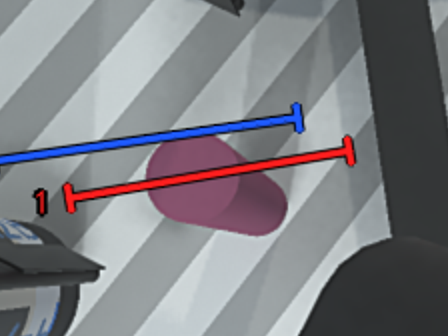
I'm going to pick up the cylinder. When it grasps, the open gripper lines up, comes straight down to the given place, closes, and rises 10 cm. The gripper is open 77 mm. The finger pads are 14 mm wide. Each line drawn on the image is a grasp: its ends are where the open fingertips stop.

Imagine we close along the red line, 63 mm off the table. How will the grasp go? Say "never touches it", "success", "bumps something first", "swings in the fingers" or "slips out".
success
